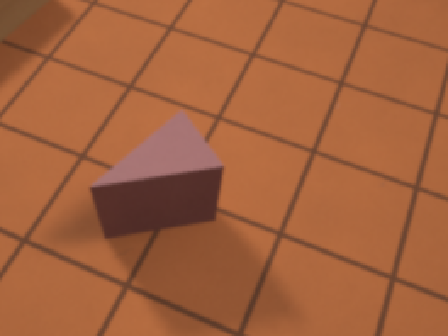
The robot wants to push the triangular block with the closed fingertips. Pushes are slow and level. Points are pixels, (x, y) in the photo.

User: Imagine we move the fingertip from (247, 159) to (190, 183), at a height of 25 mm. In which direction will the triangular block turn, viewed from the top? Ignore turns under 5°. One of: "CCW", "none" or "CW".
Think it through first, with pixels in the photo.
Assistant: In the photo, it goes mostly left.
The center of mass is at (167, 183). Projected to the push's height, it's at (166, 177).
The push's line passes below the center of mass.
Pushing left, below the center of mass, turns it clockwise.
Answer: CW
